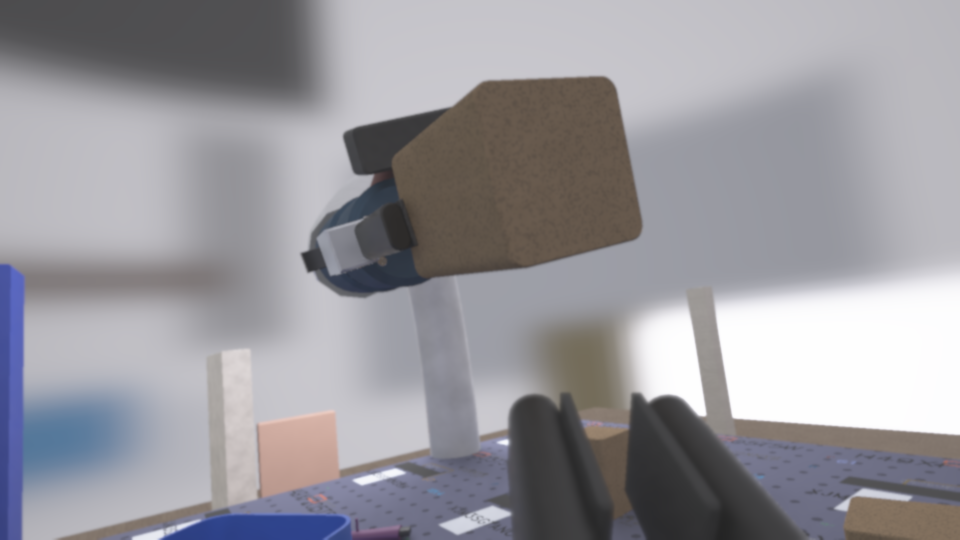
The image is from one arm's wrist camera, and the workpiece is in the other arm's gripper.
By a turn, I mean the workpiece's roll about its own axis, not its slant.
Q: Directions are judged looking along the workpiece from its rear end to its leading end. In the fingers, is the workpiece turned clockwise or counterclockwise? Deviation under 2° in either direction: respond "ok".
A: Counterclockwise
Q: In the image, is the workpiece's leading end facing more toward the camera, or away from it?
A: Toward
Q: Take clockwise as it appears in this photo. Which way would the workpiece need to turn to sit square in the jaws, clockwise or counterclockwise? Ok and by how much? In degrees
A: Counterclockwise, 6°
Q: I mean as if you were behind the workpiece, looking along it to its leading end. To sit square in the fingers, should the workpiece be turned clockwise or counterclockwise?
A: Clockwise
